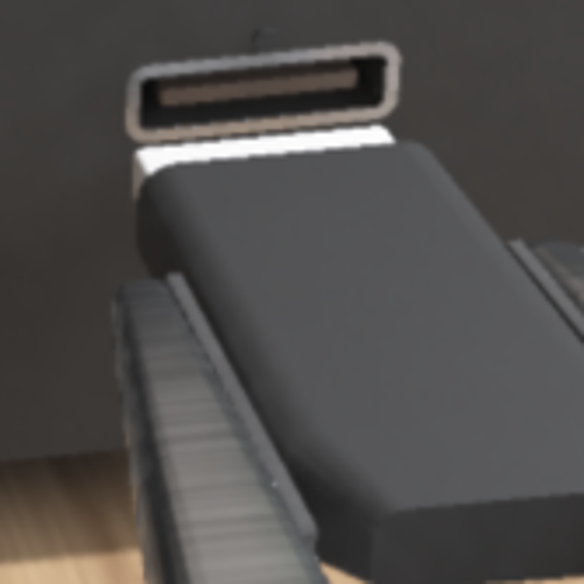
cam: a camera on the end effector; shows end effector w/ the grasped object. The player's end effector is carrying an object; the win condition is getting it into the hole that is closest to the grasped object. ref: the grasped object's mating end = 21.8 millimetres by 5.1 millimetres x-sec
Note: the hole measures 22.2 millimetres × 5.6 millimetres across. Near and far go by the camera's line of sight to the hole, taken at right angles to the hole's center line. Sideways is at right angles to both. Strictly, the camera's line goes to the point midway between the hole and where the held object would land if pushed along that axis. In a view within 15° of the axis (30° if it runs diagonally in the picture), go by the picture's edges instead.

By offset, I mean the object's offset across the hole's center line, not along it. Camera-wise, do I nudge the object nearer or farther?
nearer

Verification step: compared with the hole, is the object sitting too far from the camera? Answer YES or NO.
YES

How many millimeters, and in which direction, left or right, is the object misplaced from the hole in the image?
4 mm, left

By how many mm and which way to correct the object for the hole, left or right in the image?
4 mm right
